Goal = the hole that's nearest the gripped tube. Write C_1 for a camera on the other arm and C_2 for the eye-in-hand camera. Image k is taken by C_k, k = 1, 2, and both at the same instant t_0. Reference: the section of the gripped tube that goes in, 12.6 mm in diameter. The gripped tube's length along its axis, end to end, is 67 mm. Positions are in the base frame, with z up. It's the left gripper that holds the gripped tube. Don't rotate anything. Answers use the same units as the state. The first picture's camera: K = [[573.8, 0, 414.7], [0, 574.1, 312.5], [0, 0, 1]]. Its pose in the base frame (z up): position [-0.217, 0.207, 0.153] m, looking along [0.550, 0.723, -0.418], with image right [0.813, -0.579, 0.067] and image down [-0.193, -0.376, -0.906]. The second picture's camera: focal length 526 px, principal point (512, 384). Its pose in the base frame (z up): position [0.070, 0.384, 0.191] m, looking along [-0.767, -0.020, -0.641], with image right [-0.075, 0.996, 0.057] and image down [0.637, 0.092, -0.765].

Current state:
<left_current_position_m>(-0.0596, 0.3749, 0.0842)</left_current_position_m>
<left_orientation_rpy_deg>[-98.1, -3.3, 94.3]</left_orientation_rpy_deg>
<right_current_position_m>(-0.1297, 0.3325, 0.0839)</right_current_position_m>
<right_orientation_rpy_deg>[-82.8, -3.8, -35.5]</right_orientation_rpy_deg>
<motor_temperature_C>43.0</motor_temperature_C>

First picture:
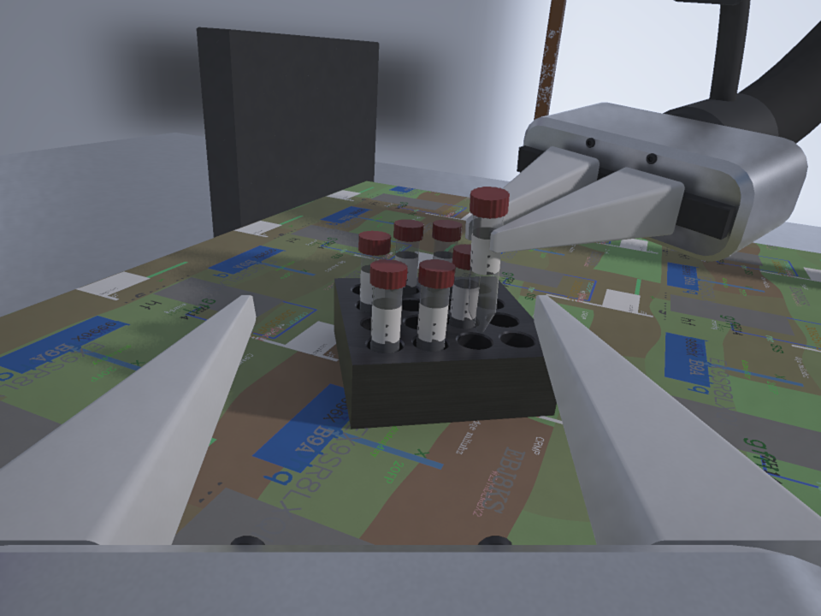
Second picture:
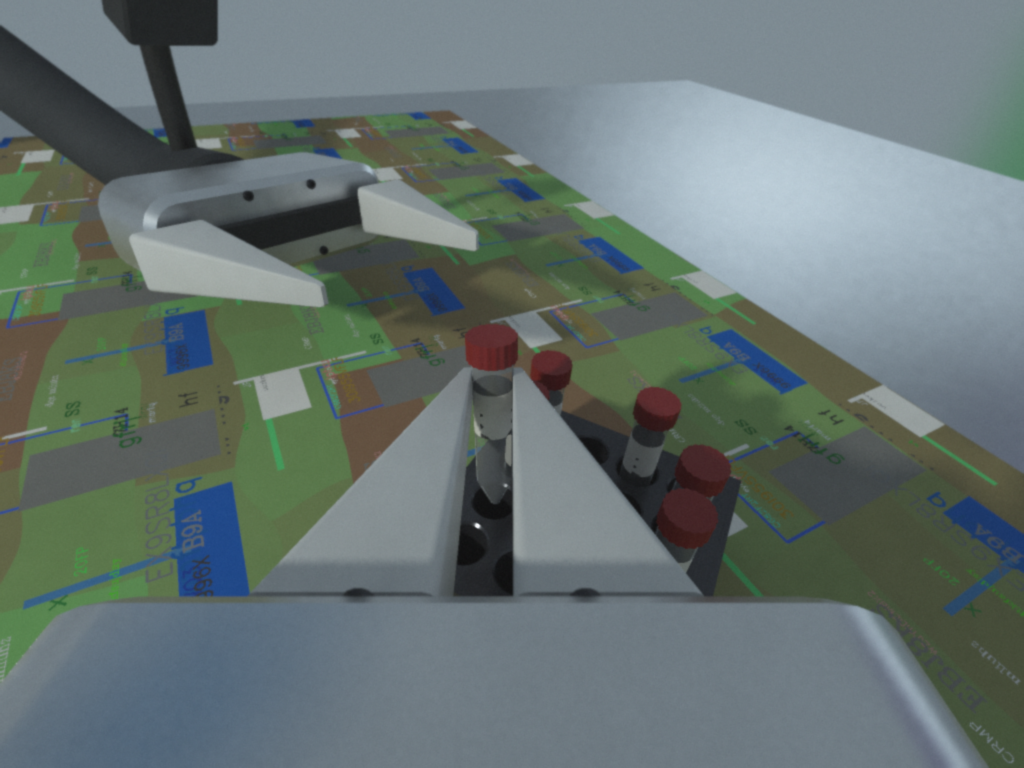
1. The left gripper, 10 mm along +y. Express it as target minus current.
(0.0000, 0.0100, 0.0000)
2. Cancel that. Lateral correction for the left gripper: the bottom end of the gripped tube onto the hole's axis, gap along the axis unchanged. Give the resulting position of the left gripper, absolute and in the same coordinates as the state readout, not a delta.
(-0.0631, 0.3744, 0.0842)
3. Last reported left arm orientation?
[-98.1, -3.3, 94.3]
